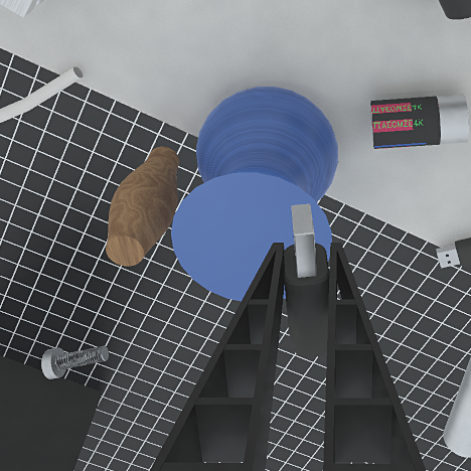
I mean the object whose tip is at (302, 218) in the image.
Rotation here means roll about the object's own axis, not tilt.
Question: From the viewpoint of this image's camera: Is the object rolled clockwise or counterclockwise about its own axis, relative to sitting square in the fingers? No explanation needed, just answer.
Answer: Counterclockwise
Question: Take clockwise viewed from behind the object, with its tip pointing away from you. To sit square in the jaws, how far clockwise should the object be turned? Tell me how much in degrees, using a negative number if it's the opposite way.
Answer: -7
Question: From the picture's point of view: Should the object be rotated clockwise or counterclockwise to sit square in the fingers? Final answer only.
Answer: Clockwise
